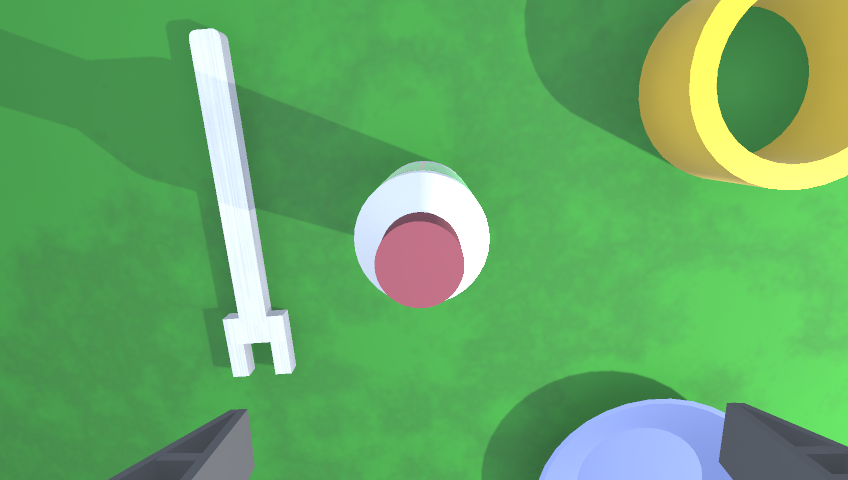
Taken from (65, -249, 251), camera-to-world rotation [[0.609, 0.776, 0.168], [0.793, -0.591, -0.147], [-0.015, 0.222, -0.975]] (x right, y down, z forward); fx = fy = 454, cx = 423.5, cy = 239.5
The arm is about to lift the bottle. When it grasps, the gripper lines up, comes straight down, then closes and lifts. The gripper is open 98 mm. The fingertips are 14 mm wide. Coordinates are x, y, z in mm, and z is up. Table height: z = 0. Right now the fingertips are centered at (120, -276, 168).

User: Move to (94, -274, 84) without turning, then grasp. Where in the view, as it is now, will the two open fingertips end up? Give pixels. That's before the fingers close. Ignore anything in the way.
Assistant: (296, 244) and (556, 239)

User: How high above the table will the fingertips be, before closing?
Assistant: 84 mm

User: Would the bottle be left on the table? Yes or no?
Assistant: No

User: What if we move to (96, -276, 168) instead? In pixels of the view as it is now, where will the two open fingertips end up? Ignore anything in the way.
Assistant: (171, 354) and (662, 347)

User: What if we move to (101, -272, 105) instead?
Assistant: (294, 271) and (586, 266)

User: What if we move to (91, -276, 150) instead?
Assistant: (200, 305) and (613, 298)
